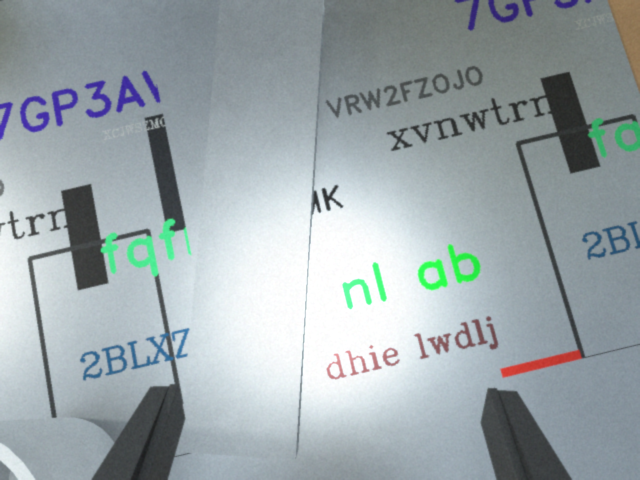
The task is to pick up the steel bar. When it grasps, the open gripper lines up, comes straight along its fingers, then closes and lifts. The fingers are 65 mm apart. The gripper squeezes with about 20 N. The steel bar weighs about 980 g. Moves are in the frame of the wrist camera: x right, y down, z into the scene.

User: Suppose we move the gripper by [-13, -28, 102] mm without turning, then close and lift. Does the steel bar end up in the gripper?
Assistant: No.

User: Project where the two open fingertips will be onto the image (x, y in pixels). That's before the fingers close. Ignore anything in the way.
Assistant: [213, 256] and [375, 257]
